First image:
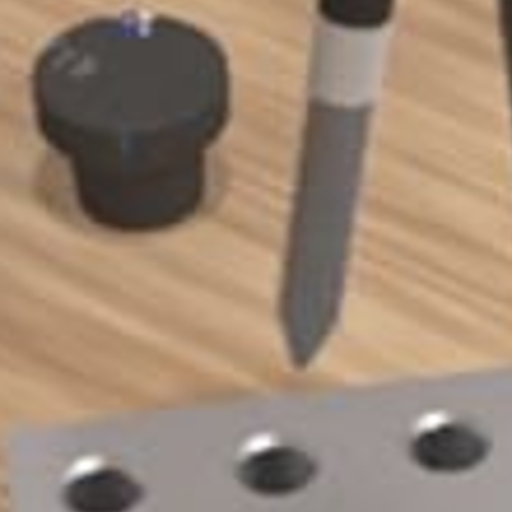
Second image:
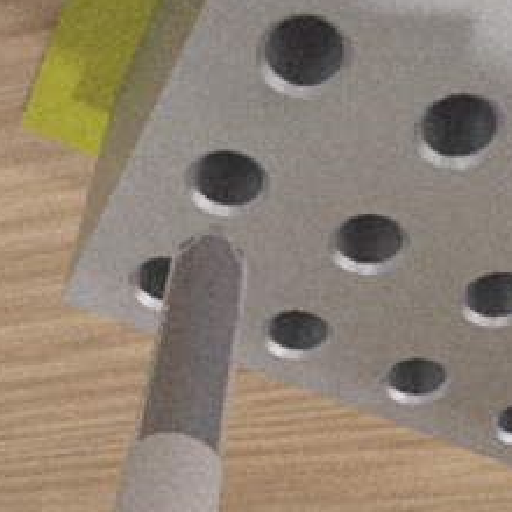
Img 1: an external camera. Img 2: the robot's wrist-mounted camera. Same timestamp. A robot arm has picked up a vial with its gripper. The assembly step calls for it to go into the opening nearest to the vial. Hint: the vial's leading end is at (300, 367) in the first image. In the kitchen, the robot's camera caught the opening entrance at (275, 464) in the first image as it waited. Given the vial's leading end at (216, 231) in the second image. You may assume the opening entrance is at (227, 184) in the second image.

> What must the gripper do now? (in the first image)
Tilt the vial's rear end 10° left and 6° toward the camera, pivoting on its tip. Shift the vial 5 mm left and 3 mm toward the camera. Then push it straight in.
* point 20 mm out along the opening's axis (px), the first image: (269, 367)
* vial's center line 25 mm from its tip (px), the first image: (321, 230)
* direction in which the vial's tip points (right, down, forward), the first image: [-0.21, 0.80, 0.56]
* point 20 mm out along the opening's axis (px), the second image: (215, 271)
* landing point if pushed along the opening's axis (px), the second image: (227, 157)
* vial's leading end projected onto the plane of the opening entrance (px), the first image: (305, 450)
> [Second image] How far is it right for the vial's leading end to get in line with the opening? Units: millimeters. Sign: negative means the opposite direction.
1
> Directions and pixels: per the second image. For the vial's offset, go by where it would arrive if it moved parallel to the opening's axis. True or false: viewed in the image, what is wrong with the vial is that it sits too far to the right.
False
